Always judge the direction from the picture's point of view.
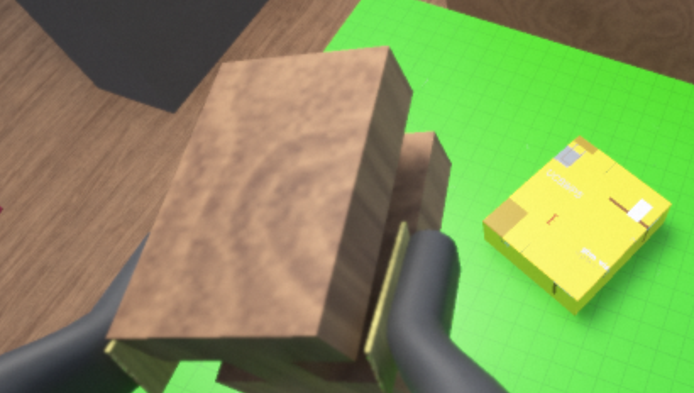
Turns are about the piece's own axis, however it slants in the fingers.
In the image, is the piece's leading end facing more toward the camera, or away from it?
away
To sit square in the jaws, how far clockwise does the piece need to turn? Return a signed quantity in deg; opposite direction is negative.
9
